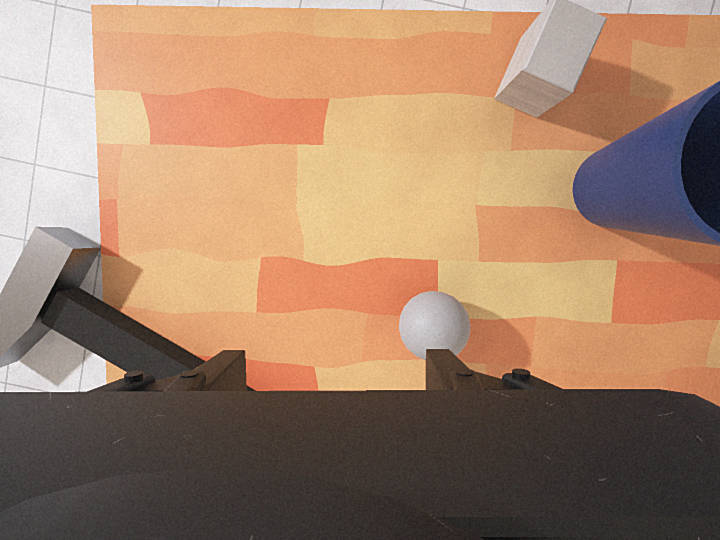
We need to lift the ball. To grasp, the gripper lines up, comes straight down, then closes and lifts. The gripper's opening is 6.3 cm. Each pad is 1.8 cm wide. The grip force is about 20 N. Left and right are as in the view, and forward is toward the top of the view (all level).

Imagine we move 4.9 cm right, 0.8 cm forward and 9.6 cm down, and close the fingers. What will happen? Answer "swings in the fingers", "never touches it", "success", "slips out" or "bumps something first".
slips out

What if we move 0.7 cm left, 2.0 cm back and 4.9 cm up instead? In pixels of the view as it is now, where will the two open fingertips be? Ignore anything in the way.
(153, 534) and (426, 534)

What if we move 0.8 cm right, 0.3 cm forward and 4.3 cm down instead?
(291, 335) and (427, 334)
